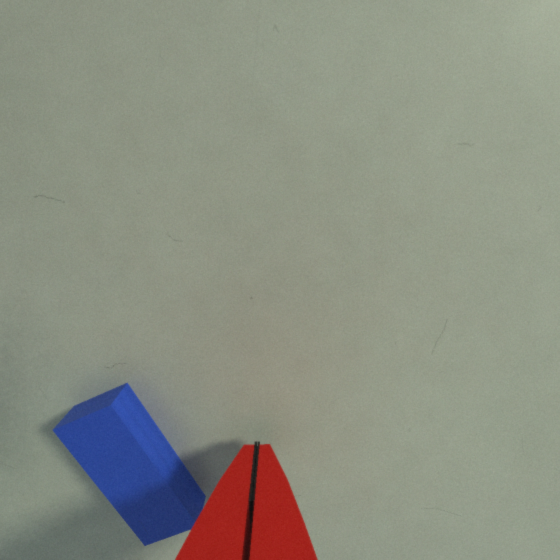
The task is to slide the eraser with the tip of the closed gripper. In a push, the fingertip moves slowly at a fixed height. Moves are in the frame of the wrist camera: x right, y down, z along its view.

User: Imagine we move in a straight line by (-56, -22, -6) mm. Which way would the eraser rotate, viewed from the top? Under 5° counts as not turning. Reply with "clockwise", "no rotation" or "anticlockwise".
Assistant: anticlockwise
